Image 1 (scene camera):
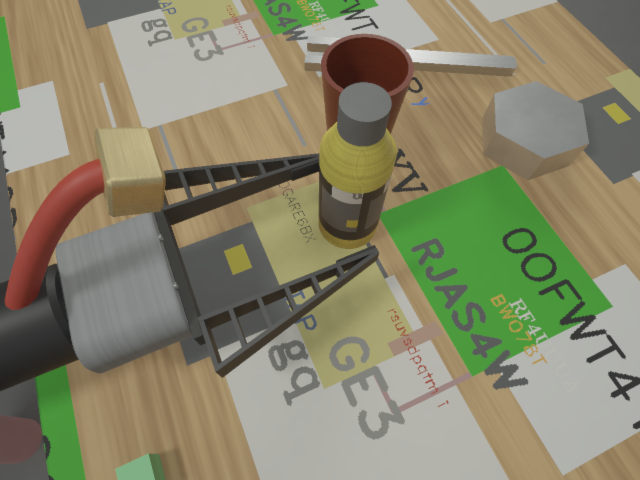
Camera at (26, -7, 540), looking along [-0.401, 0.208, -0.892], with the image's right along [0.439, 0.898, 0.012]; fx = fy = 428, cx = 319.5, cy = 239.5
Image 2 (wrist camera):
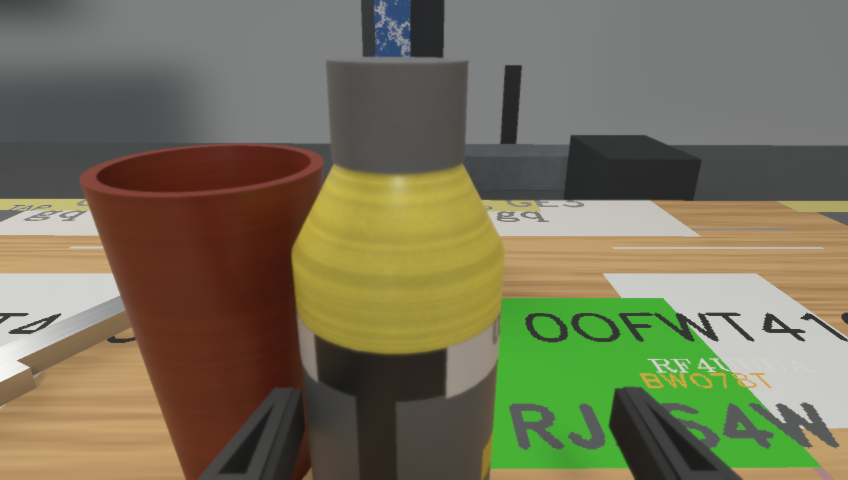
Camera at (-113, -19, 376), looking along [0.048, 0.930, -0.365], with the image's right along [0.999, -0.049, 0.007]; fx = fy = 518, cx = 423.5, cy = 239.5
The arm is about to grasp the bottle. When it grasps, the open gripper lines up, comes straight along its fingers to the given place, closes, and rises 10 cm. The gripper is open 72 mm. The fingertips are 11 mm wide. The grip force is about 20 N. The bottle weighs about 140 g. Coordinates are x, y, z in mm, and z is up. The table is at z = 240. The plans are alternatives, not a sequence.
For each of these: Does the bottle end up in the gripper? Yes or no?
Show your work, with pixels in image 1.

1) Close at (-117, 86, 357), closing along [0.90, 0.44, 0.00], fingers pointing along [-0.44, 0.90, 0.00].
Open fingertips: (303, 88) and (407, 150)
Their height above the table: 117 mm
Way in: clear.
The fingers overlap it by 13 mm from their tips.
Width at the pads: 27 mm
Once gripped, the pads press on it about 10° from head-on.
Weight: about 140 g
Center of mass: (353, 182)
The pads can hold that.
Answer: Yes

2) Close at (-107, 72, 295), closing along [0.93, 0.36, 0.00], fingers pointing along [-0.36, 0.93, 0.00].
Open fingertips: (296, 169) and (375, 231)
Their height above the table: 55 mm
Way in: clear.
The fingers overlap it by 5 mm from their tips.
They meet a corner or a slope.
That's too steep for friction to hold.
Answer: No
